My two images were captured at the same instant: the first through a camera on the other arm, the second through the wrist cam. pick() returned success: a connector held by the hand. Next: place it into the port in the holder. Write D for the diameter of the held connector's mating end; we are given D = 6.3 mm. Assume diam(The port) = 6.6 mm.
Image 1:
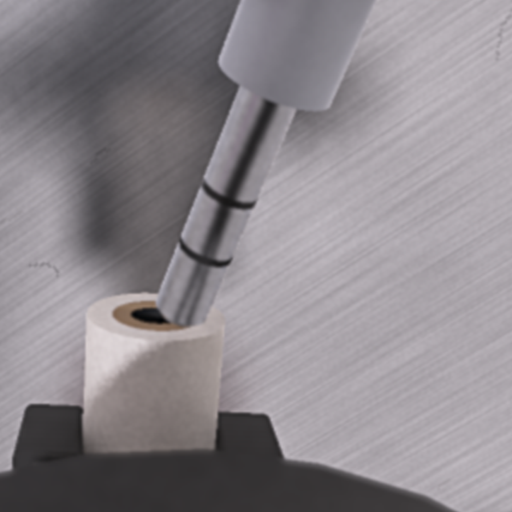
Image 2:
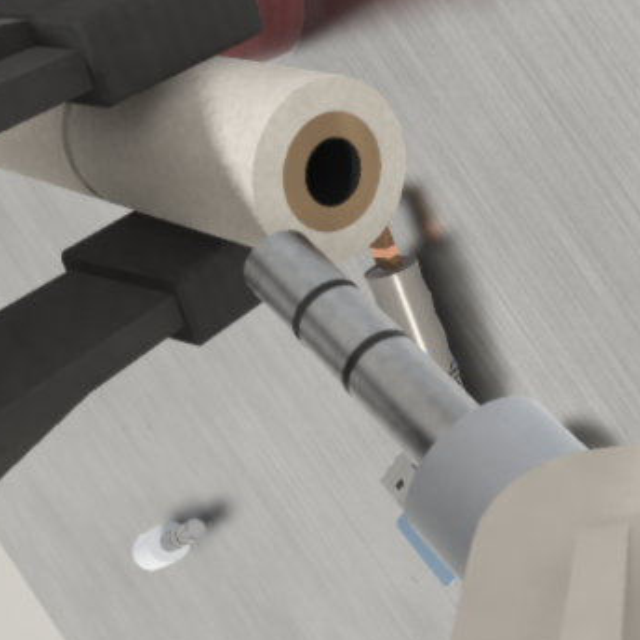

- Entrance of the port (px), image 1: (156, 315)
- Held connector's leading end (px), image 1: (178, 316)
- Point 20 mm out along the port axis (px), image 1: (165, 159)
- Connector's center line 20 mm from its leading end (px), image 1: (240, 166)
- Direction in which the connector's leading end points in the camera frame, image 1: [-0.32, 0.77, 0.55]
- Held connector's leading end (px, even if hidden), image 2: (272, 256)
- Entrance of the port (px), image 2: (333, 172)
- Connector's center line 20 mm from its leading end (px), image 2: (402, 388)
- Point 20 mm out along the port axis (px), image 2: (488, 208)
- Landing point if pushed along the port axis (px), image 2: (244, 247)
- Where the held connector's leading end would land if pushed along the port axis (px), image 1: (176, 347)

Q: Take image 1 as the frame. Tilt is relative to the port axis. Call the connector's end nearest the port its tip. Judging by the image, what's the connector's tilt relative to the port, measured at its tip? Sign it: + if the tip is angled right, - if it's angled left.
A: -16°

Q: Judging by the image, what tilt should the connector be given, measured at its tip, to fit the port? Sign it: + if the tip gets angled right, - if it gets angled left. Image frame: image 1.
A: 16°

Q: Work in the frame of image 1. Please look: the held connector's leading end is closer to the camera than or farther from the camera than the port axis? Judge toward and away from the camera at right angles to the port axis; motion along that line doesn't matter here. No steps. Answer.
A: Closer

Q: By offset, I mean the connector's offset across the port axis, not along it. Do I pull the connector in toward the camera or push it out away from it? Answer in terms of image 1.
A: Push it out away from the camera, 11 mm.

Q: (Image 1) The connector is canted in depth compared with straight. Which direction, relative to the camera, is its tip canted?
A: Away from the camera

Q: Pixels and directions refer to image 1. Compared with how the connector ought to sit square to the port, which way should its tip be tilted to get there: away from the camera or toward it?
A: Toward it

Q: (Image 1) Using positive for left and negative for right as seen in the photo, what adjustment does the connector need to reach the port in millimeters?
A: +3 mm

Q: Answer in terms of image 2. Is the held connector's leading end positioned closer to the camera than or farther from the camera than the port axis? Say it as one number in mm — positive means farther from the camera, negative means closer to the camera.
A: -7

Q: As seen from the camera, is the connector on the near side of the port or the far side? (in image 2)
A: near
